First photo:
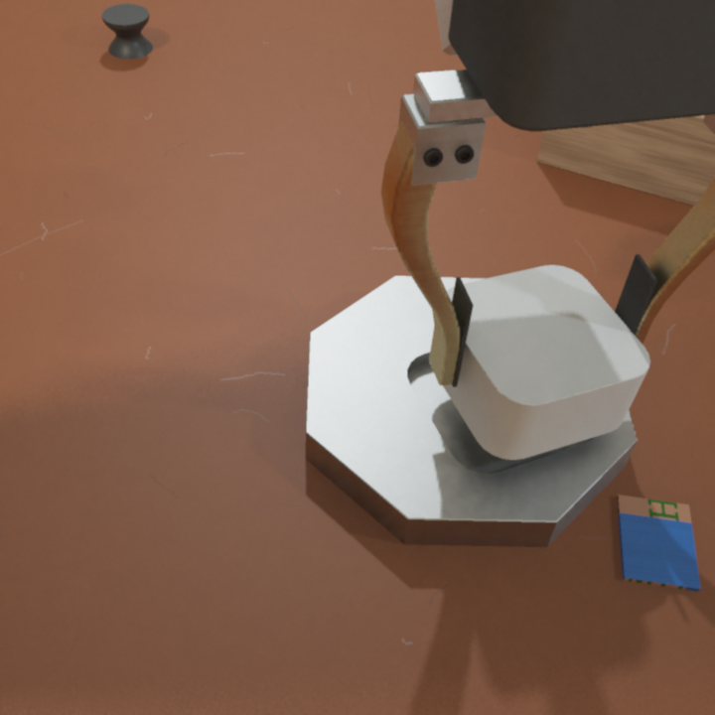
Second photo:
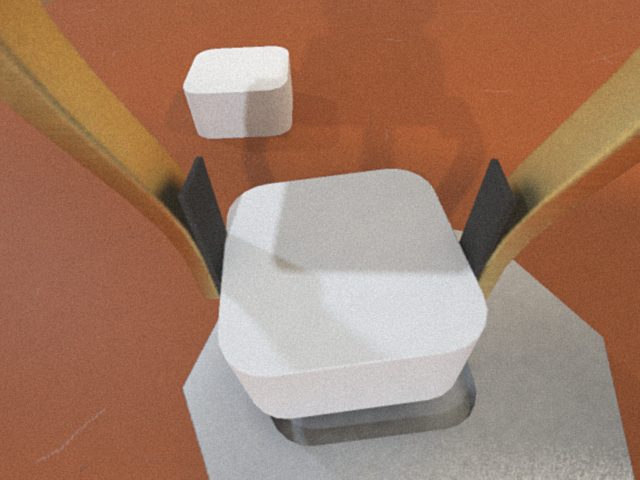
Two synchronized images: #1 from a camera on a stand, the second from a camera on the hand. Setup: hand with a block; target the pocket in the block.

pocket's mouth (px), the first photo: (502, 396)
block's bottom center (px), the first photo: (524, 385)
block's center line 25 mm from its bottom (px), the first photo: (542, 334)
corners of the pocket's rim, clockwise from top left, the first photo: (396, 361), (530, 323), (614, 433), (468, 482)
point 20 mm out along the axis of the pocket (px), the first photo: (512, 358)
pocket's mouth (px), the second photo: (361, 334)
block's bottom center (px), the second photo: (343, 309)
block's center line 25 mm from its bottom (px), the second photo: (340, 256)
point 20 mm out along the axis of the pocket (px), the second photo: (365, 298)
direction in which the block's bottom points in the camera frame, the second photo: [0.08, 0.65, 0.75]
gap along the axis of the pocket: 9 mm
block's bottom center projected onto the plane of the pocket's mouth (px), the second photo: (342, 323)
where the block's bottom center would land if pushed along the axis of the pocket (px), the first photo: (520, 400)

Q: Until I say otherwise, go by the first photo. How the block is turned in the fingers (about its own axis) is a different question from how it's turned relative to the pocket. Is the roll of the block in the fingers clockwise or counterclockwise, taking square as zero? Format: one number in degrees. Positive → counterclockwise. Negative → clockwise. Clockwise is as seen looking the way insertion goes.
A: 9

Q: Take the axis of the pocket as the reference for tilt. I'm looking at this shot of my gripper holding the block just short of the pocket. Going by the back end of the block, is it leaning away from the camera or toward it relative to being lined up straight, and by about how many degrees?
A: Away from the camera, 2°

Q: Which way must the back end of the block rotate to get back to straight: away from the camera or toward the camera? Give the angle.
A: Toward the camera, 2°

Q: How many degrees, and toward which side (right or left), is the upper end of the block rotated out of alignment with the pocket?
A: 2° to the right

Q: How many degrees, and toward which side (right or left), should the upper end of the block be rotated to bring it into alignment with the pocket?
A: 2° to the left

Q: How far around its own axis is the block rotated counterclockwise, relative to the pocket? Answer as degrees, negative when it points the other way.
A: 0

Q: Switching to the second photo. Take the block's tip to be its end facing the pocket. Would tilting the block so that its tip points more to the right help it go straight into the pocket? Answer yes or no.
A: no

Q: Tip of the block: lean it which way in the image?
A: Left
